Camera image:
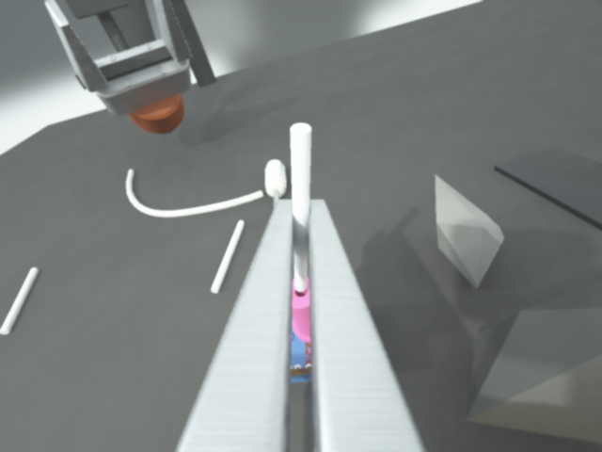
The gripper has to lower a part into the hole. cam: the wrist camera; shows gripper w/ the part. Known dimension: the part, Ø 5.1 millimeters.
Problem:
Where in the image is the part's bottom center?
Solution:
(301, 286)
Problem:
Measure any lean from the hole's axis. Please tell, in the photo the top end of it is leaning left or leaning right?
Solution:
right
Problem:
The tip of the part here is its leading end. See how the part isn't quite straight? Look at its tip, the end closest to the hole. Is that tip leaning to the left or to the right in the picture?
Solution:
Left
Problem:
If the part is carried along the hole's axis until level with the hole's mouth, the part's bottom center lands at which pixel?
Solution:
(302, 291)
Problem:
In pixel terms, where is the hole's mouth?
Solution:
(301, 291)
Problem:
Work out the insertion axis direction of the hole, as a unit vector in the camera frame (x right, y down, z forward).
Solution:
[0.21, 0.73, 0.65]
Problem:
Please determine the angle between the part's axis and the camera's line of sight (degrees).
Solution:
33
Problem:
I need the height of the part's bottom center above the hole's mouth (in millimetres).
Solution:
3.2
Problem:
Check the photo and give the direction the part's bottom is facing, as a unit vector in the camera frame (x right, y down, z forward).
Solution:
[0.00, 0.71, 0.70]
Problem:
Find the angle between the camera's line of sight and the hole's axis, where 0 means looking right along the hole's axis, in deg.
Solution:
36
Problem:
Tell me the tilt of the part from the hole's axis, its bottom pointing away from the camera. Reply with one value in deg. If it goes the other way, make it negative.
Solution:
6
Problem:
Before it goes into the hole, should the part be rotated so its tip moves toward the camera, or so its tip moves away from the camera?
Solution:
It should be rotated so its tip moves toward the camera.
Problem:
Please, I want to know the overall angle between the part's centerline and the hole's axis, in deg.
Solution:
13
